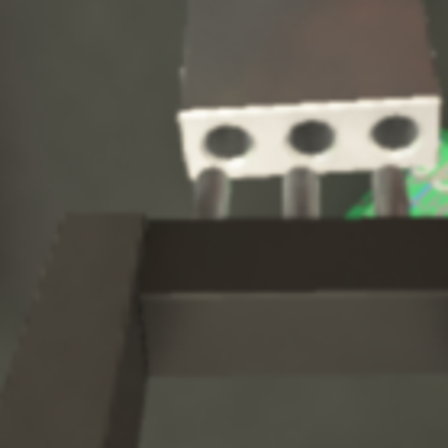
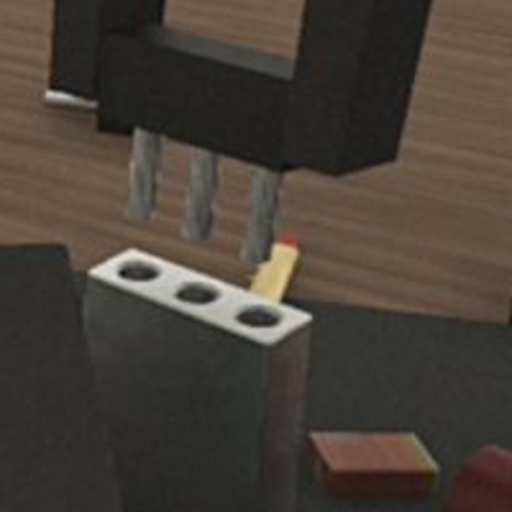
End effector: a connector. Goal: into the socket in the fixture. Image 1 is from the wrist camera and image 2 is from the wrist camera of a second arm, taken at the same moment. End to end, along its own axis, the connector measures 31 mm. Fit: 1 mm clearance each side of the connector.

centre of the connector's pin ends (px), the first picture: (300, 179)
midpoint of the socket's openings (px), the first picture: (311, 141)
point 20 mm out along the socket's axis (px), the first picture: (316, 242)
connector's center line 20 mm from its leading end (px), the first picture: (302, 274)
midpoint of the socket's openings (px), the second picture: (196, 292)
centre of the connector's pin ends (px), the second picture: (195, 236)
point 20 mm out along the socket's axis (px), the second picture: (203, 181)
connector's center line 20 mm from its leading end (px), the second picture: (211, 118)
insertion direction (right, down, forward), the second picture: [0.01, 0.91, 0.42]
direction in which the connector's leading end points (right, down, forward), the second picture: [-0.07, 0.94, 0.33]
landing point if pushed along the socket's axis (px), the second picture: (192, 286)
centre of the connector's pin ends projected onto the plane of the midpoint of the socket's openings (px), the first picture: (299, 135)

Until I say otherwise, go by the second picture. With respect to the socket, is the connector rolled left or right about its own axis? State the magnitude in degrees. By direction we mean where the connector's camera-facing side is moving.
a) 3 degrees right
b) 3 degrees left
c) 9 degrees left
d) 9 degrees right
b

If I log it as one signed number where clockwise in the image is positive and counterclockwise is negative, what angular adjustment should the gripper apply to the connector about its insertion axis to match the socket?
-3°

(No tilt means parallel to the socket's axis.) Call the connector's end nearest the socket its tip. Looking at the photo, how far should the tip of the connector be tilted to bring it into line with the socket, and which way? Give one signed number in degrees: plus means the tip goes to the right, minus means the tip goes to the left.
4°

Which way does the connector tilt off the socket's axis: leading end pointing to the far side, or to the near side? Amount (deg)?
7 degrees to the near side

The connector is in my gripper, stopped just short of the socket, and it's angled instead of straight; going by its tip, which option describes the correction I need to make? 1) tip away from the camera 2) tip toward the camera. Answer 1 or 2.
1

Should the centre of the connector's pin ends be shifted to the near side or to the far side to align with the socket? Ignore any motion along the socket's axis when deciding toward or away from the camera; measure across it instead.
near side

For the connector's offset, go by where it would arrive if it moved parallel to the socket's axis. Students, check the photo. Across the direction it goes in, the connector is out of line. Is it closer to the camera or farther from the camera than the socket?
Farther
